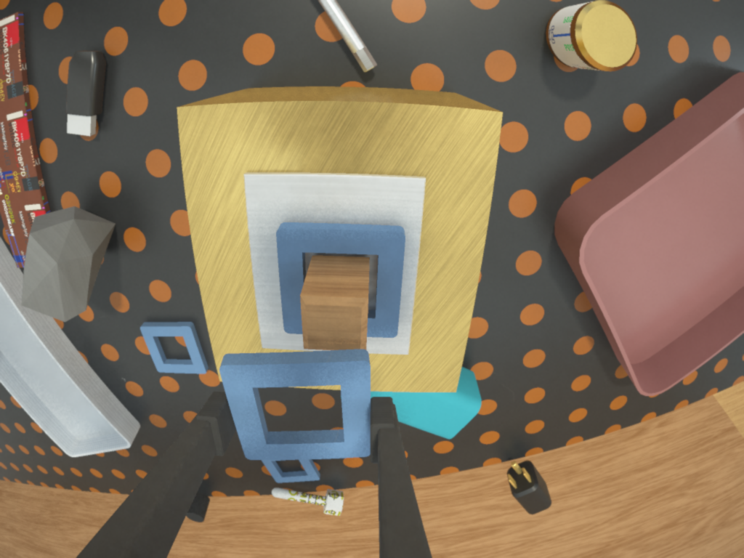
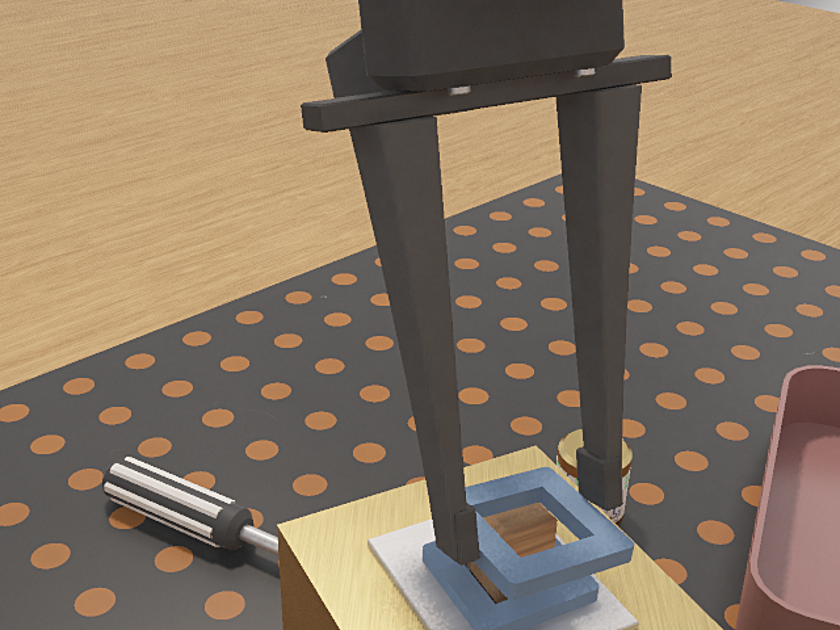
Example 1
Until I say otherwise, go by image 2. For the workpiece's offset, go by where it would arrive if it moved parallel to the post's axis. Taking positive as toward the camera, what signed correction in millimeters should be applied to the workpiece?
-23 mm
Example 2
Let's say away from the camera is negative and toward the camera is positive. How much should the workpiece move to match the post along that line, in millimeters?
-23 mm
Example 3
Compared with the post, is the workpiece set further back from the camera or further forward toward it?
Further forward
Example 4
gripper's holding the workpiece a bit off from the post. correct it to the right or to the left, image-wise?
to the left
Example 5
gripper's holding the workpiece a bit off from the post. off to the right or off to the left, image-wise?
to the right
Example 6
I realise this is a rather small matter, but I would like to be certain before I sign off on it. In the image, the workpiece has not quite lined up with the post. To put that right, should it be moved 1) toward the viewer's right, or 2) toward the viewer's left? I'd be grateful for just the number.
2
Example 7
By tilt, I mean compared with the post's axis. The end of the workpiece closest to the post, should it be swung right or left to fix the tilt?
It should be swung right.
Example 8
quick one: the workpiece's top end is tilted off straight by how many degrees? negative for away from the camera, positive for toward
-4.2°
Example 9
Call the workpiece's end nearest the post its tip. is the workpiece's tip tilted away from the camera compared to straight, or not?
no
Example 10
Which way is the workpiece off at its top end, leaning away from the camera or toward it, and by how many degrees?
Away from the camera, 4.2°
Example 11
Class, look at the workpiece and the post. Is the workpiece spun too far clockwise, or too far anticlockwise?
anticlockwise
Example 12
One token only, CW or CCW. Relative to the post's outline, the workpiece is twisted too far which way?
CCW
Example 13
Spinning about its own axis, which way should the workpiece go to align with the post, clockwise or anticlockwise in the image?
It should go clockwise.
